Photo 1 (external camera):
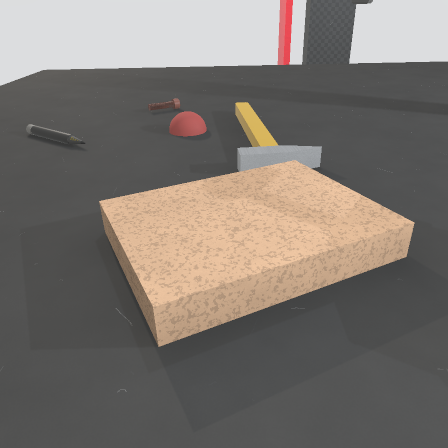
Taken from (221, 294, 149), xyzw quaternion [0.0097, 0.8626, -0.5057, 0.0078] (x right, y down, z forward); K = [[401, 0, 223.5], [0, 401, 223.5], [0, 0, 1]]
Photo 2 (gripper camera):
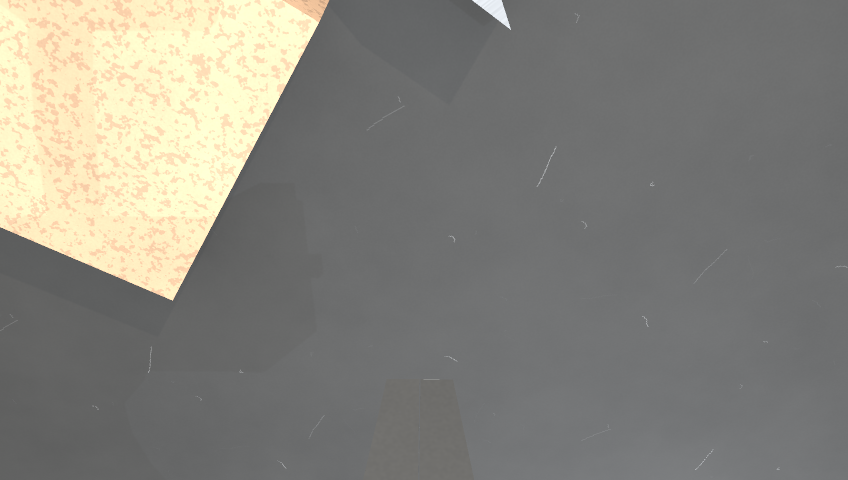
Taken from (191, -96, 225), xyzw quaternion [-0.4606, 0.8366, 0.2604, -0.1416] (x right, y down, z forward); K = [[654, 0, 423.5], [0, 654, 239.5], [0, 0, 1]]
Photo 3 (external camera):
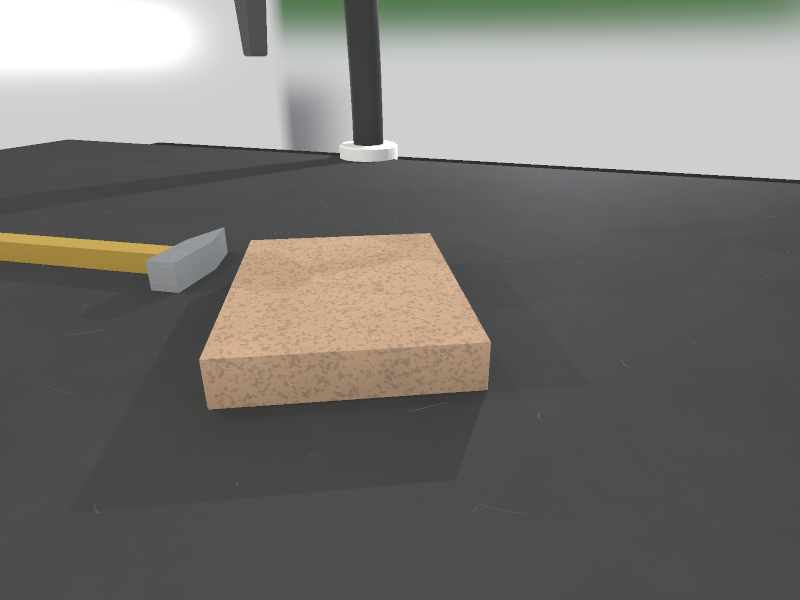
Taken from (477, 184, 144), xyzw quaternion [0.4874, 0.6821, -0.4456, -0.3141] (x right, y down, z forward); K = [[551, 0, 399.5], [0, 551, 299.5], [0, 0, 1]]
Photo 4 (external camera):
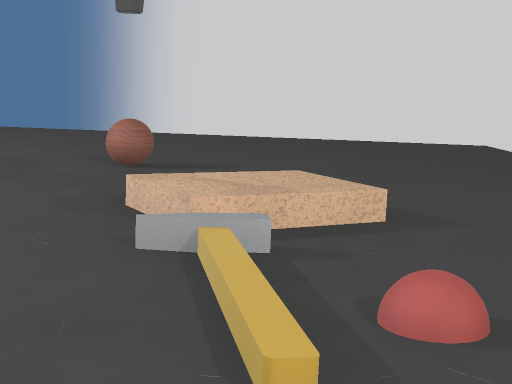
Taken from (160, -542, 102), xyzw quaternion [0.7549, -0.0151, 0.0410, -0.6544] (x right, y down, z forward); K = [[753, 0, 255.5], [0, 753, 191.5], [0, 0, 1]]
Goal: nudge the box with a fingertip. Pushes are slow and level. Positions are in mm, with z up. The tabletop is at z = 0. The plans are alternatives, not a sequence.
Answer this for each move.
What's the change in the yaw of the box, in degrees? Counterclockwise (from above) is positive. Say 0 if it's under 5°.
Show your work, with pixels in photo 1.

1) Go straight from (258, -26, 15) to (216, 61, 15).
Center of mass: (245, 227)
Path: (181, 179) to (233, 229)
Looking along the push, its line passes 10 mm right of the center of mass.
Pushing on the right turns it counterclockwise.
Answer: 15

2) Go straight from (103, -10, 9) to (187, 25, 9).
Center of mass: (245, 227)
Path: (366, 189) to (270, 211)
Looking along the push, its line passes 21 mm right of the center of mass.
Pushing on the right turns it counterclockwise.
Answer: 11

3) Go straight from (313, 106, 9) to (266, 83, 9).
Center of mass: (245, 227)
Path: (68, 280) to (156, 256)
The line of the push goes through the center of mass.
That leaves almost no lever to turn it.
Answer: 0
